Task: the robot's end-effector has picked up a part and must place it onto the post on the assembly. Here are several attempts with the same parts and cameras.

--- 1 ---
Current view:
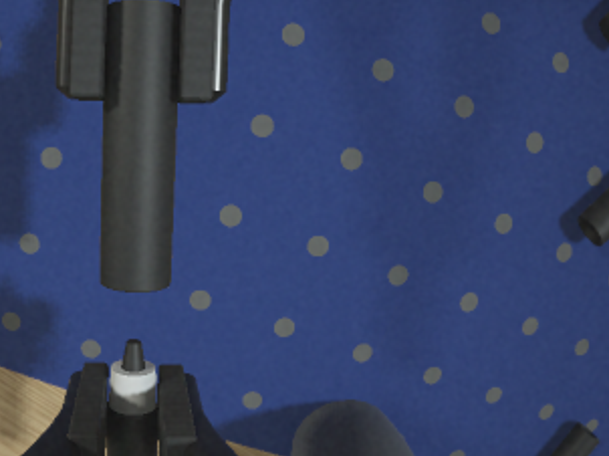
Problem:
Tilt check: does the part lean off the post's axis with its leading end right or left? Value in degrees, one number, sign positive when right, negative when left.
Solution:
0

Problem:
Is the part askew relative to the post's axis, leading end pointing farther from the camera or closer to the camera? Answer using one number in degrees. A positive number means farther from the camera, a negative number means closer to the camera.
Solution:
0

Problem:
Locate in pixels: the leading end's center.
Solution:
(135, 283)

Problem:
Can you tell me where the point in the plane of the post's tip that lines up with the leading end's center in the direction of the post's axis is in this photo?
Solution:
(133, 341)

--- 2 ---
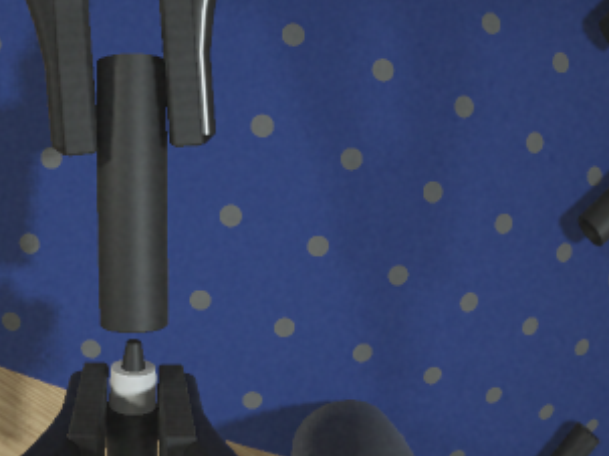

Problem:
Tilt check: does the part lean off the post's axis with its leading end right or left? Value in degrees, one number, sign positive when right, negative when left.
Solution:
2

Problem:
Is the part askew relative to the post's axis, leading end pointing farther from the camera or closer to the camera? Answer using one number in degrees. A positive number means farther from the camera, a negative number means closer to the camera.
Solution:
-7

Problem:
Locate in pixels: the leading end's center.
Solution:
(134, 325)

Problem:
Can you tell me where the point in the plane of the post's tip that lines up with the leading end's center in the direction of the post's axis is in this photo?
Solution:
(133, 338)

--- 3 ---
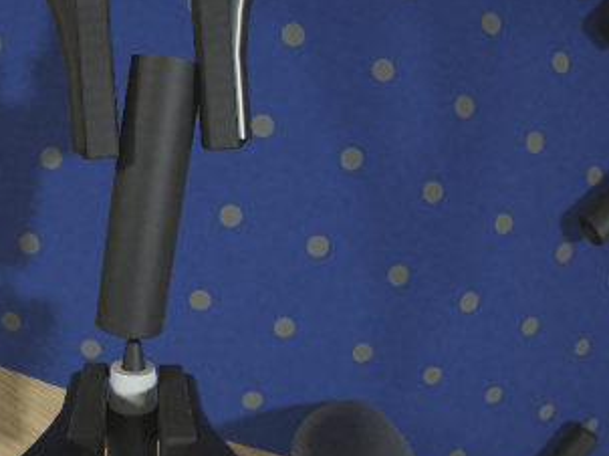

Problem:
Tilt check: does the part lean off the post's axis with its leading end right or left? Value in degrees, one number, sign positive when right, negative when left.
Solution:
-6

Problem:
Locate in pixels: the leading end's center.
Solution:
(128, 326)

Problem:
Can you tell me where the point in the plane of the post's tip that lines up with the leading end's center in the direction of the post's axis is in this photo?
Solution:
(128, 338)

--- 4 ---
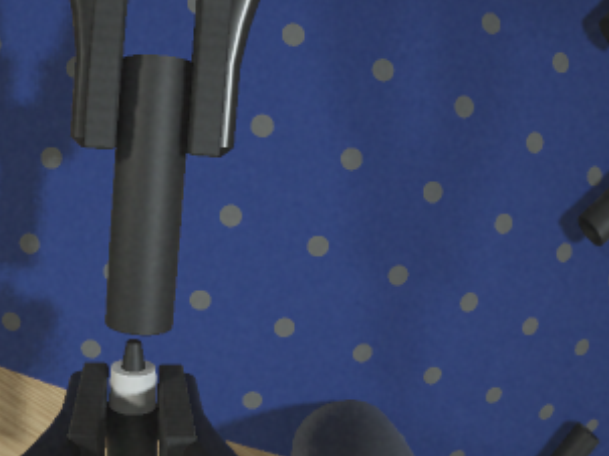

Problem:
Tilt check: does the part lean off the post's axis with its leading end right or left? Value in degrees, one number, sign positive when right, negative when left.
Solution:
-2

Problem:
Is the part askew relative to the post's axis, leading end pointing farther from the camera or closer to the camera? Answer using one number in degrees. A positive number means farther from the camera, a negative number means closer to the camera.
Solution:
-3

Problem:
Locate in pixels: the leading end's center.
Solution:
(138, 325)

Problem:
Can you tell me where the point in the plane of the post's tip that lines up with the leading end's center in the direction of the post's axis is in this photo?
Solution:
(138, 337)

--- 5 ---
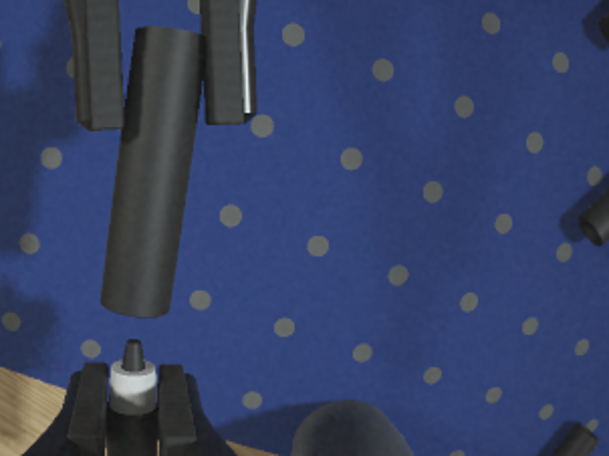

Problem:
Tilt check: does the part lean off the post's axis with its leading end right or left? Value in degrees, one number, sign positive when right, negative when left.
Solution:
-6

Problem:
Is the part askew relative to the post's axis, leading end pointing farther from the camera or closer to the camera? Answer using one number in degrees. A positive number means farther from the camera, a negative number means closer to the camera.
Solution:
0

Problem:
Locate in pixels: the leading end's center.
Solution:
(134, 306)

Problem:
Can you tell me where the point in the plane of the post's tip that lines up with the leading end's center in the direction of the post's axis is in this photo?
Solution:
(134, 341)

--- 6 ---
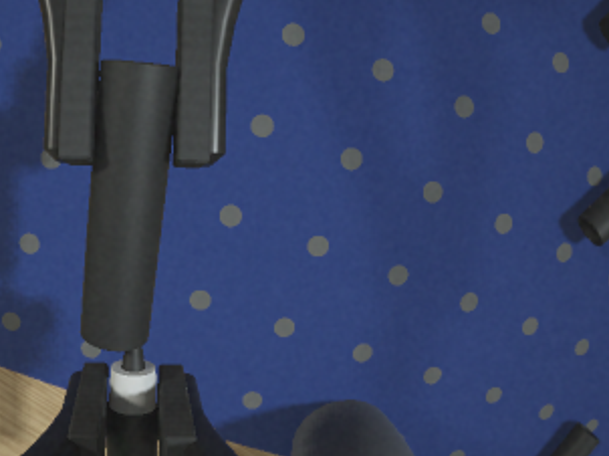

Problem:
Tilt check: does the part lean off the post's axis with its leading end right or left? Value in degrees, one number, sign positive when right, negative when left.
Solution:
-4

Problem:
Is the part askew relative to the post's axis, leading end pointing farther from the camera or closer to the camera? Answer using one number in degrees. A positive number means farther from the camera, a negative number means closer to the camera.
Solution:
9

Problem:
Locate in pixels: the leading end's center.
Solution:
(114, 334)

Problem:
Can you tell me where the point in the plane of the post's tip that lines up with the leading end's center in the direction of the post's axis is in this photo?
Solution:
(114, 340)

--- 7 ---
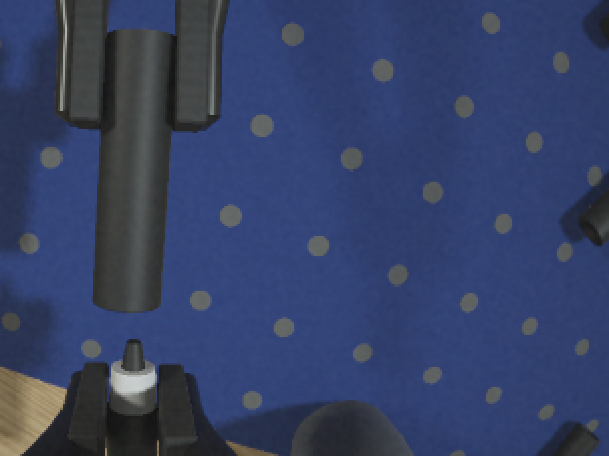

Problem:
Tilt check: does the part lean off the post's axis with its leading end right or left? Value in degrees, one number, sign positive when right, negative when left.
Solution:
-2

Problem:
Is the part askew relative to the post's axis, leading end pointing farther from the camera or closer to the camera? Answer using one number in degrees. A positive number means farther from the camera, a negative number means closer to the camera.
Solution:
-2

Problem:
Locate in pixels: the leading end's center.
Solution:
(126, 303)

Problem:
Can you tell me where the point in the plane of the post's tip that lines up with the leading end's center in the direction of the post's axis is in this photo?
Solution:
(125, 337)

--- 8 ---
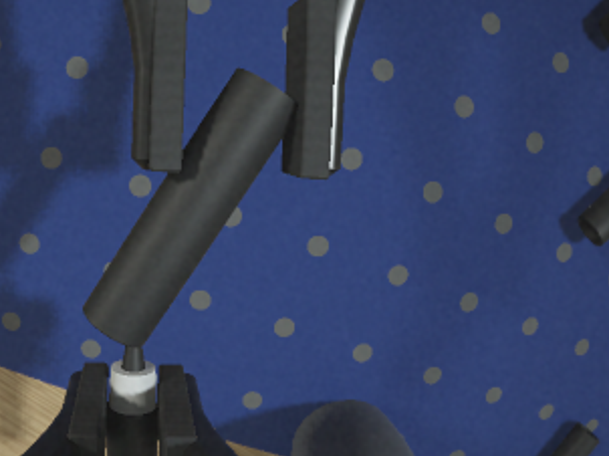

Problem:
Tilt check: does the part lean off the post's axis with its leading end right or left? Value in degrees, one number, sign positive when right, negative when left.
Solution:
-31

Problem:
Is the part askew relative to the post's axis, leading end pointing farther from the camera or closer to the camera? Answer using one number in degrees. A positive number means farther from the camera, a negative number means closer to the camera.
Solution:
2

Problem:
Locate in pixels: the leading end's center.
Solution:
(112, 326)

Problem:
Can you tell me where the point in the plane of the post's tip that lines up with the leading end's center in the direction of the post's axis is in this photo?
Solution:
(112, 348)
